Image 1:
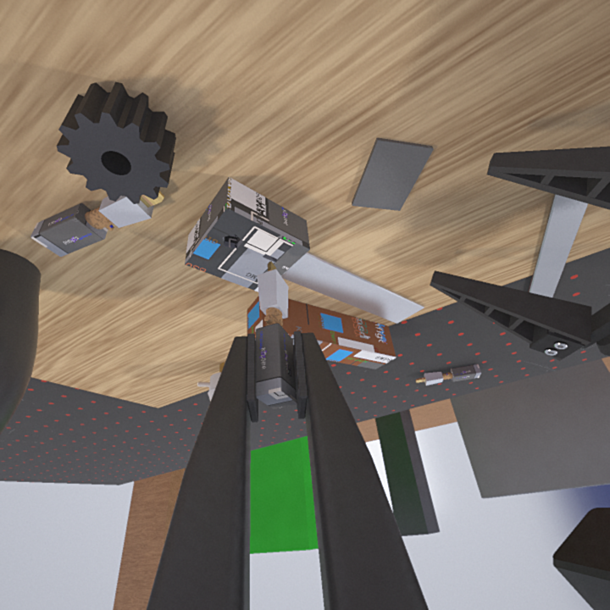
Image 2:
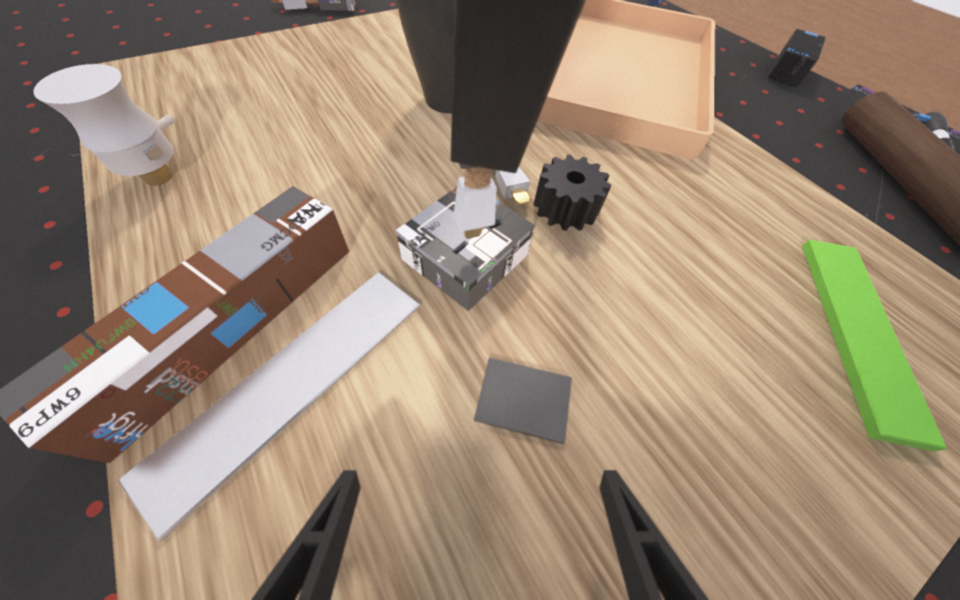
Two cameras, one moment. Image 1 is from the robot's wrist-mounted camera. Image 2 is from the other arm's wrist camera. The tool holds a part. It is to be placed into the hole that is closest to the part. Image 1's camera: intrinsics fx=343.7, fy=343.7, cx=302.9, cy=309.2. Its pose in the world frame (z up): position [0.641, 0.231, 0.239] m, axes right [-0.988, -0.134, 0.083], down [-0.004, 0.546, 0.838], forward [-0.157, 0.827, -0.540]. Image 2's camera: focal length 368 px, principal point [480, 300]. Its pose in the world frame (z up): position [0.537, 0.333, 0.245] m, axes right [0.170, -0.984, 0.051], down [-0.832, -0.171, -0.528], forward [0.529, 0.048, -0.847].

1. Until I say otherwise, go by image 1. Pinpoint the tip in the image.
[272, 264]
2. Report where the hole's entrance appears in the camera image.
[270, 258]
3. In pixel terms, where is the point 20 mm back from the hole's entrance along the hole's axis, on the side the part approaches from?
[272, 293]
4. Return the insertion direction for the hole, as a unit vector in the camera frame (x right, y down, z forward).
[-0.08, -0.84, 0.54]
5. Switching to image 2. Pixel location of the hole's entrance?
[460, 247]
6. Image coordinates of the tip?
[472, 236]
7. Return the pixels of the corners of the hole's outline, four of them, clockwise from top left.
[452, 250], [464, 240], [469, 243], [456, 254]
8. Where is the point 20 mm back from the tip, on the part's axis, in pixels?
[476, 196]
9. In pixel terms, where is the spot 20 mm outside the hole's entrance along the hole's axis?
[461, 210]
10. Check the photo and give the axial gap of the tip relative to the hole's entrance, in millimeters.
7.5
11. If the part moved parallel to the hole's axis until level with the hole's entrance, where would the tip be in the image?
[471, 249]
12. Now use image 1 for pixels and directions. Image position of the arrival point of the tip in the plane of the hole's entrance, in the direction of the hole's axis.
[271, 251]
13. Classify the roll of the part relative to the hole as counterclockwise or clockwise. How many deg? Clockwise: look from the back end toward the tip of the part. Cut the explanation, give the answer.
30° clockwise
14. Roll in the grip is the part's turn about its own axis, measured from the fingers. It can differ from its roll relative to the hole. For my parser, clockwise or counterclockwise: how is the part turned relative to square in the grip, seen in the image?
counterclockwise
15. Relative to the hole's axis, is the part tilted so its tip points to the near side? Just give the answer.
No
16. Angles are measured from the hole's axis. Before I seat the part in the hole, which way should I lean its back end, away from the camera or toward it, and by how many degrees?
Away from the camera, by 2 degrees.
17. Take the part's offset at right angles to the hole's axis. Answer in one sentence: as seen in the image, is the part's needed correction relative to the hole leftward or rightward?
Its needed correction is leftward.
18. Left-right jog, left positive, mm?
0.7 mm
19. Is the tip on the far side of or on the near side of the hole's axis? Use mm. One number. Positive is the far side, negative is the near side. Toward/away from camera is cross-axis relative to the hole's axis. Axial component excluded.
-4.4
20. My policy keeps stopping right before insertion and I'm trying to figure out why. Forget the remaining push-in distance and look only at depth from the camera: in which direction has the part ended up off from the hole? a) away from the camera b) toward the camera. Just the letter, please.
b
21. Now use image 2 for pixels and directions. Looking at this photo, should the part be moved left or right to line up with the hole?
It should be moved left.
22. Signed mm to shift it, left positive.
4.3 mm
